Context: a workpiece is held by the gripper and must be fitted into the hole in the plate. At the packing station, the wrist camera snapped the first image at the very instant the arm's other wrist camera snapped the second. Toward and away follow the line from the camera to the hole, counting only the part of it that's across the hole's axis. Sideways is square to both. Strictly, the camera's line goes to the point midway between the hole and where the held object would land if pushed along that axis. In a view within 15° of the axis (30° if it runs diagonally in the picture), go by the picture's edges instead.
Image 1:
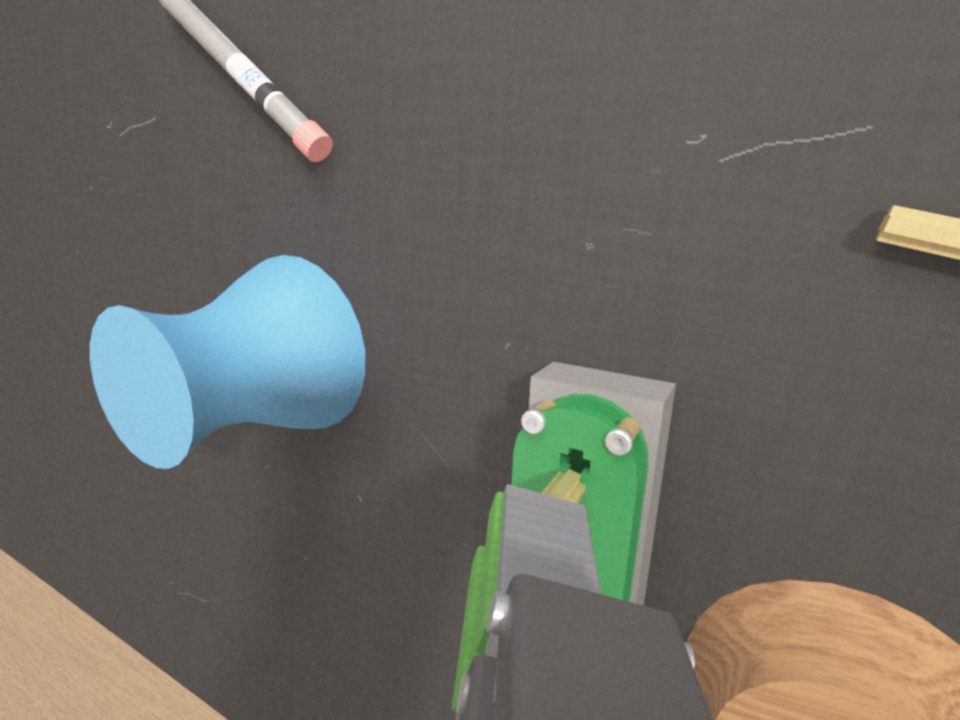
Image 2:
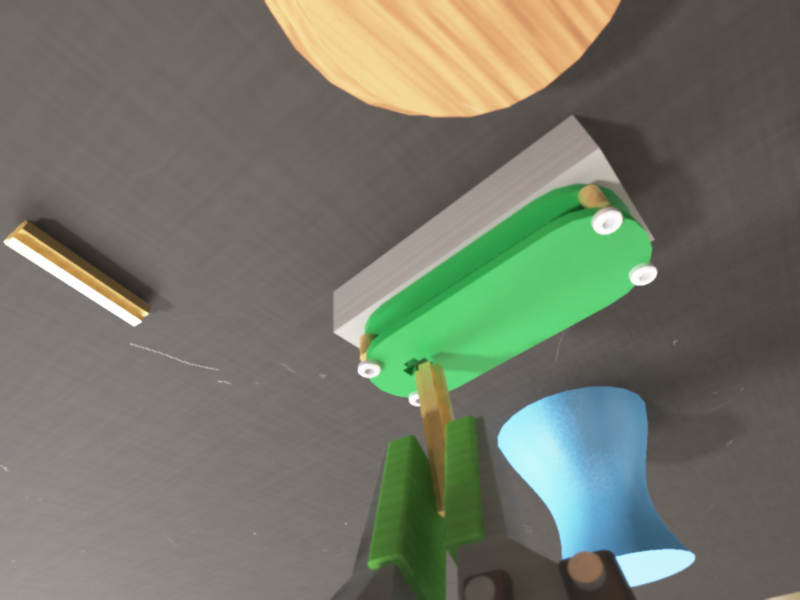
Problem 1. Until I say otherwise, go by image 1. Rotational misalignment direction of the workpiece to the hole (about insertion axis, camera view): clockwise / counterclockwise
clockwise
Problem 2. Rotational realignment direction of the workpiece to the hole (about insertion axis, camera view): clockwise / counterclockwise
counterclockwise
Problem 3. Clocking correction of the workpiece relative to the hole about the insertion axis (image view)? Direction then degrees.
CCW 15 deg
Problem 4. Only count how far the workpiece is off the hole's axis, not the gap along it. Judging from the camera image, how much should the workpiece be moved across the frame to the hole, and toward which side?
2.3 mm toward the left
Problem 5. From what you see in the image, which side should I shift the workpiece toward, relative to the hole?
The left
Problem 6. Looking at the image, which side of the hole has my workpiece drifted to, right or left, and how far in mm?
Right, 2.3 mm
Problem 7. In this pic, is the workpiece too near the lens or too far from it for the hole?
Too far
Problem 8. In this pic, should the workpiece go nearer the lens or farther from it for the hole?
Nearer
